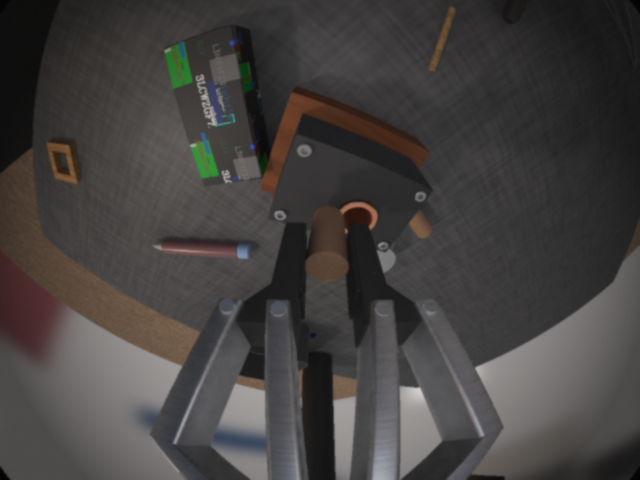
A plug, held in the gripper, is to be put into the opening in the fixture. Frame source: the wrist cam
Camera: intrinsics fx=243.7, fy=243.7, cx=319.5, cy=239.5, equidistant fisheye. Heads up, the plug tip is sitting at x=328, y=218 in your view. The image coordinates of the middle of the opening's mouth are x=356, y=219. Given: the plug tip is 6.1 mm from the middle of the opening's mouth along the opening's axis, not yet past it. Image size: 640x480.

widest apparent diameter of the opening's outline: 32 px
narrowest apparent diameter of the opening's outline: 24 px
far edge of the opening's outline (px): x=357, y=231
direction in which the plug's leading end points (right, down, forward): [0.05, -0.66, 0.75]
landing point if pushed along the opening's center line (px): x=328, y=210
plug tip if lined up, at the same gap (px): x=358, y=227
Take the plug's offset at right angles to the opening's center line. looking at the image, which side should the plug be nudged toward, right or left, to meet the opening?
right
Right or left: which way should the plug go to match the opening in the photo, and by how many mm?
Right, 13.6 mm
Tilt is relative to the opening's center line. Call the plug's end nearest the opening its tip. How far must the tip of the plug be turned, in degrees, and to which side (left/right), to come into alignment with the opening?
2.8 degrees, left
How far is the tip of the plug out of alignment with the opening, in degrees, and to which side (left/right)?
2.8 degrees, right
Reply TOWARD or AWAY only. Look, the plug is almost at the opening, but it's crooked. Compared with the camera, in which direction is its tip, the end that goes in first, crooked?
AWAY
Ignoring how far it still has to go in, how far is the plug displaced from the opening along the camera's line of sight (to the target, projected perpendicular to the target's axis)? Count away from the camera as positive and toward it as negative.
-7.9 mm
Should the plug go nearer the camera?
No
